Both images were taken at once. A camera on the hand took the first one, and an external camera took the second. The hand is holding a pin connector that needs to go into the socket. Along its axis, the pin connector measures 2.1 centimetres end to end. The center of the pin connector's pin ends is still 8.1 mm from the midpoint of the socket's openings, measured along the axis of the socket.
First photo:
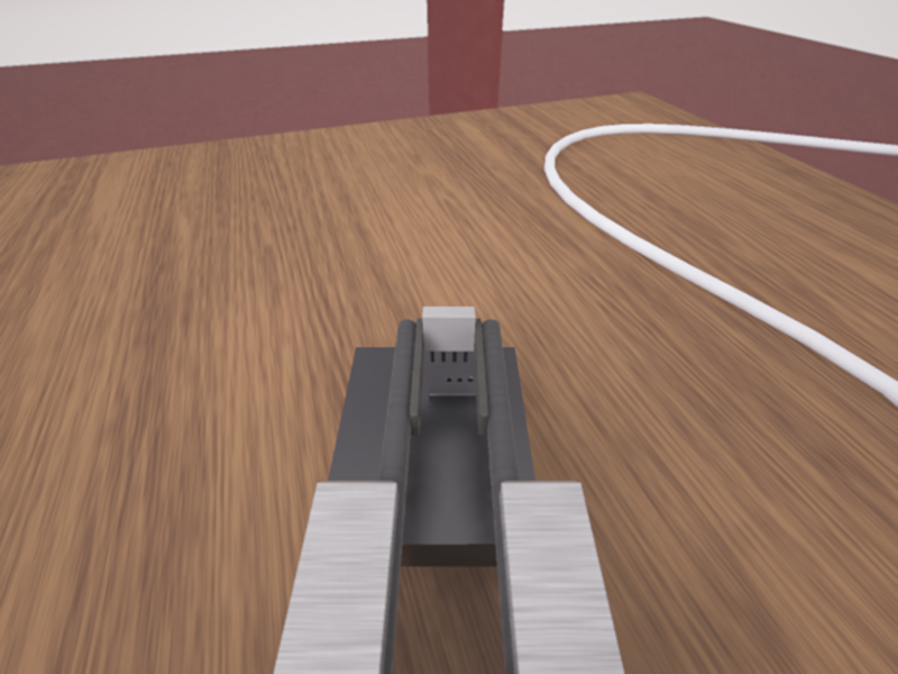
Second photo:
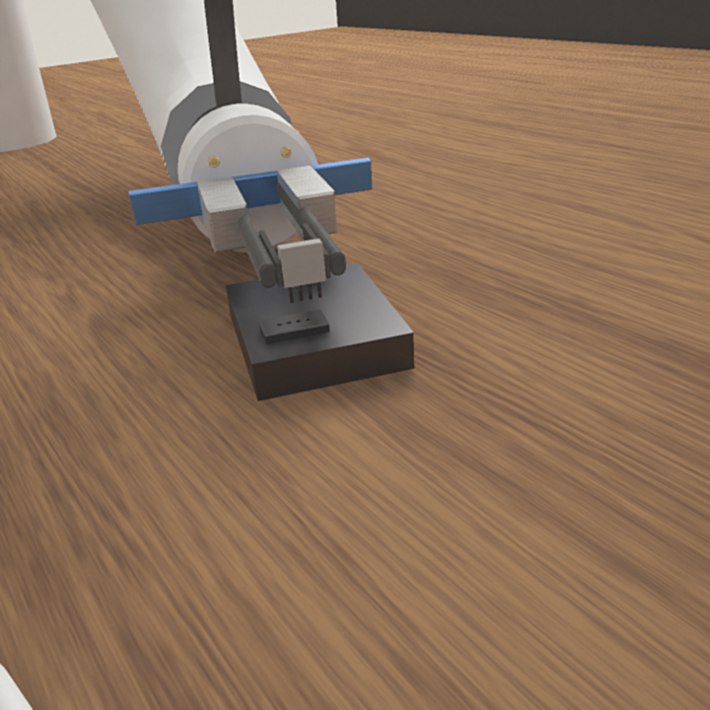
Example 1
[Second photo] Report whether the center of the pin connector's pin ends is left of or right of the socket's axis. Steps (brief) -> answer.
Tip at (306, 299), socket at (293, 321)
Gap along the axis ≈ 8.1 mm
Pushed straight in, it lands at (308, 319)
Its miss has a component of 14.7 px right
Scale that way ≈ 2.75 px/mm
Offset = 14.7 / 2.75 = 5.3 mm
So: right

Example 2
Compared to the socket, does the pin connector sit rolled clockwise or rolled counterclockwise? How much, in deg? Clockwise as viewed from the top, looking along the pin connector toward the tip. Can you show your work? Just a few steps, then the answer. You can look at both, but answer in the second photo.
Across its tip, its midline runs from (290, 302) to (321, 296)
Matched to the socket, that would run from (290, 302) to (321, 296)
So it's rolled about 0°
So: 0 deg

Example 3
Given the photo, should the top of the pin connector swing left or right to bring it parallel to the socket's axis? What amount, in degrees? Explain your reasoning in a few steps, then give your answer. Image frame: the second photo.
Tip at (306, 299)
20 mm back along its center line: (300, 246)
If it were straight, that would be at (300, 247)
The difference has a component of 0.3 px left
At about 2.89 px/mm, that's 0.3 / 2.89 = 0.1 mm
Its top leans asin(0.1 / 20) = 0° that way
So: 0 deg

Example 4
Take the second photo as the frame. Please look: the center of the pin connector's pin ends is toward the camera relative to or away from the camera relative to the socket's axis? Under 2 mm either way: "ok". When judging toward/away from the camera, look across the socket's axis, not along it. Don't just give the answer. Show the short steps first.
The second photo: tip at (306, 299), socket at (293, 321)
The first photo: tip at (448, 360), socket at (465, 379)
Let g be the gap along the axis, d the offset away from the second photo's camera, and s the offset to the right in the second photo
s ≈ 5.4 mm
In the second photo it looks 7.3 mm out along the axis: 0.89 g + 0.45 d - 0.01 s = 7.3
In the first photo it looks 5.7 mm out along the axis: 0.66 g - 0.75 d + 0.08 s = 5.7
Solving: g = 8.2 mm, d = 0.2 mm
So: ok
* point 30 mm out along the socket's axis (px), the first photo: (467, 309)
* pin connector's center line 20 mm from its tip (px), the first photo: (449, 314)
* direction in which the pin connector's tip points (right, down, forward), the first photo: [0.00, 0.71, 0.71]
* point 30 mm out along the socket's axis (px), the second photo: (284, 244)
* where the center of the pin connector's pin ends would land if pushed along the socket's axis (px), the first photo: (448, 377)
